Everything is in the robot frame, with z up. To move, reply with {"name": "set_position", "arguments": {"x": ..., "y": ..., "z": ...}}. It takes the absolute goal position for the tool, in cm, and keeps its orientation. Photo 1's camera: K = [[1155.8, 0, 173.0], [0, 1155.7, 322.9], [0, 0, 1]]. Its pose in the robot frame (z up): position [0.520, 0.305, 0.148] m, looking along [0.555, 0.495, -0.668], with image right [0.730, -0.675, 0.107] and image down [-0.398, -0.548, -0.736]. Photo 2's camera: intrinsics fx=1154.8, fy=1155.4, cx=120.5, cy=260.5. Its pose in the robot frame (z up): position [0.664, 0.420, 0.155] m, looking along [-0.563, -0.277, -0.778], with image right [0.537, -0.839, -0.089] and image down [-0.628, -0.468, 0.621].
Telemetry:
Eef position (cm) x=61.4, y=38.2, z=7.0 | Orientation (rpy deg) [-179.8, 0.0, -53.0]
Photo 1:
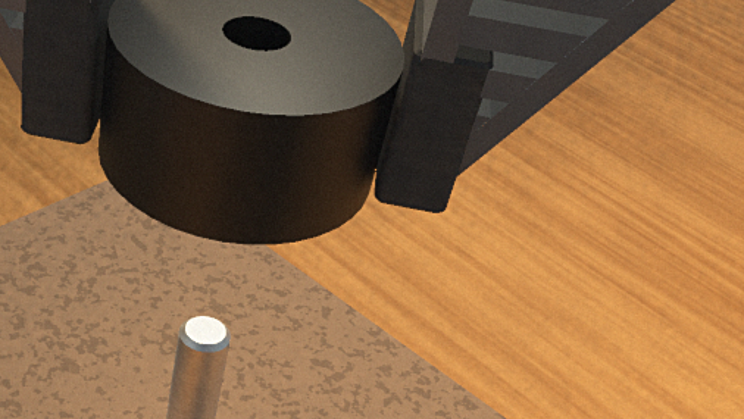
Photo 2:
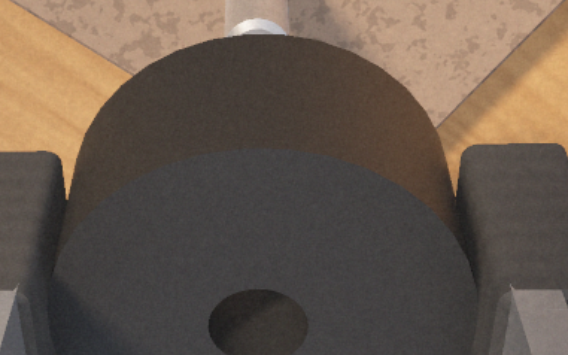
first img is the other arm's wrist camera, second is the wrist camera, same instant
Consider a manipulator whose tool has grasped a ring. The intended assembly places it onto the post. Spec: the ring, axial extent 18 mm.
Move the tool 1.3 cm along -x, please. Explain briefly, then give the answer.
Now at x=61.4, y=38.2, z=7.0
Move by x=-1.3, y=0.0, z=0.0
x: 61.4 - 1.3 = 60.1
y: 38.2 + 0.0 = 38.2
z: 7.0 + 0.0 = 7.0
Answer: {"name": "set_position", "arguments": {"x": 60.1, "y": 38.2, "z": 7.0}}

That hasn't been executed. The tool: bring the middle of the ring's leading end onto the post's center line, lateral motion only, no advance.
{"name": "set_position", "arguments": {"x": 61.4, "y": 38.2, "z": 7.0}}
